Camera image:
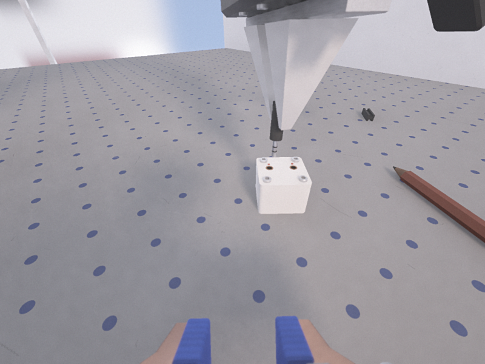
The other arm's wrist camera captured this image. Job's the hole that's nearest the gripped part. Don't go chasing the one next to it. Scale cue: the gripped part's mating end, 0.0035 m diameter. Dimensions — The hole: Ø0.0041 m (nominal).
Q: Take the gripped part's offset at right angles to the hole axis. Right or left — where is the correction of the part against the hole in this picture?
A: Left
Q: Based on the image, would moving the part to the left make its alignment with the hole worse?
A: No
